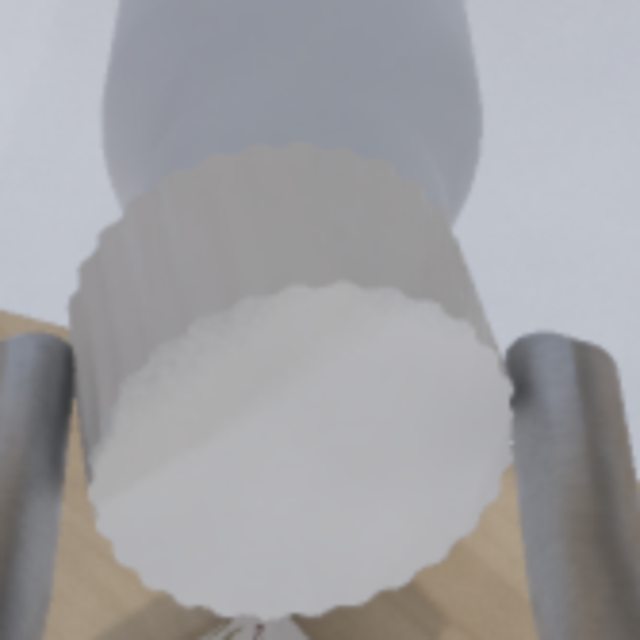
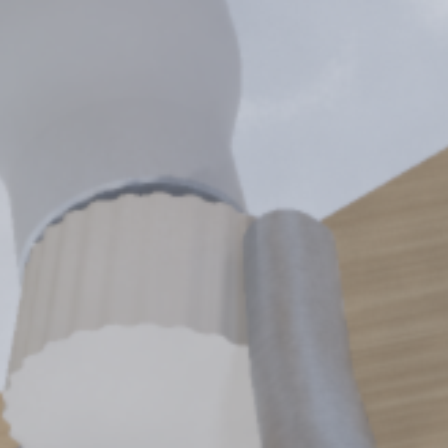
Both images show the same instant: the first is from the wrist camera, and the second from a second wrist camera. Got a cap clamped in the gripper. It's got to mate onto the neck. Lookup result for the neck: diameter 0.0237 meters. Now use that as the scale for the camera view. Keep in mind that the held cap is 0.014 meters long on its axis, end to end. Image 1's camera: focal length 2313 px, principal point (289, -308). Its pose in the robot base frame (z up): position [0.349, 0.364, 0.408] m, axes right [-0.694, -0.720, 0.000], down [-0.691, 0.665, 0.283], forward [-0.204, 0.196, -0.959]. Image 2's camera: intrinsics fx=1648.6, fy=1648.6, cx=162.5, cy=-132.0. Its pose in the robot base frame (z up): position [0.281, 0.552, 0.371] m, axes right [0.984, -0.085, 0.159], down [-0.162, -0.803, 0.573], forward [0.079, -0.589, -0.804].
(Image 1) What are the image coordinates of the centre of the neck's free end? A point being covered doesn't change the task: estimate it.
(292, 299)
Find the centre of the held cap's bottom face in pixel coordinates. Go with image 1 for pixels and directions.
(267, 307)
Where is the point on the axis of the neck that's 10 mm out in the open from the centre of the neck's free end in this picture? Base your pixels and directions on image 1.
(292, 379)
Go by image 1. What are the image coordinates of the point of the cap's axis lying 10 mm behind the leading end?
(293, 408)
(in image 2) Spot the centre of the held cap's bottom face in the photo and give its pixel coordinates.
(168, 289)
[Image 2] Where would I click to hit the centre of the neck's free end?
(138, 265)
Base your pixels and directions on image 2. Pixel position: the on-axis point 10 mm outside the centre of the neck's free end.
(154, 347)
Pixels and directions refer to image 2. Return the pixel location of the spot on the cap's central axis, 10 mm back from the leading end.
(160, 378)
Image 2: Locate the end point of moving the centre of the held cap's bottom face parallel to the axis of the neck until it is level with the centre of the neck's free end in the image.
(161, 260)
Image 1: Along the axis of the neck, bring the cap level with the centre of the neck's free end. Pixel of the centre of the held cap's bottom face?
(268, 279)
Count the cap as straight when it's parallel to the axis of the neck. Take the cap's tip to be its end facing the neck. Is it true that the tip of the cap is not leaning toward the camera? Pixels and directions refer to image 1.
No
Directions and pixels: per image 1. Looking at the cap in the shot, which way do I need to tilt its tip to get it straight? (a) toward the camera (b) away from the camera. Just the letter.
b
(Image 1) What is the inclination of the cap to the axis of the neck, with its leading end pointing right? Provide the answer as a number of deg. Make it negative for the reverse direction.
-10
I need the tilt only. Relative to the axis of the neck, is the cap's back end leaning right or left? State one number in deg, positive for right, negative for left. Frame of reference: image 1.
+10
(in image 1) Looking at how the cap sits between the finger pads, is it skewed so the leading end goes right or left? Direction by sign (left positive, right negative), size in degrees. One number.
+10
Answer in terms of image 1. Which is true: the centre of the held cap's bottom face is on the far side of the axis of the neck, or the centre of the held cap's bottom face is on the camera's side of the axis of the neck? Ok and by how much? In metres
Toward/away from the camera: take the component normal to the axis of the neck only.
camera's side, 0.002 m
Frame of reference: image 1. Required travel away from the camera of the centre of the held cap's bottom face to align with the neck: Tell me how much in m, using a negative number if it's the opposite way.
+0.002
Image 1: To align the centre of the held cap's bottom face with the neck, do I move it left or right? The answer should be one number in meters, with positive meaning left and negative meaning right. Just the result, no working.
-0.002
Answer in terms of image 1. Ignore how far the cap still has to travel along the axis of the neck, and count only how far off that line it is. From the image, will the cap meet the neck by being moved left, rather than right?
No
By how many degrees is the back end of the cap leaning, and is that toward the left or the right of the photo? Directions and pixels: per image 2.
14°, toward the left.
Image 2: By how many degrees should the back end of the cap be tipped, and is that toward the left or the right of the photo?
14°, toward the right.
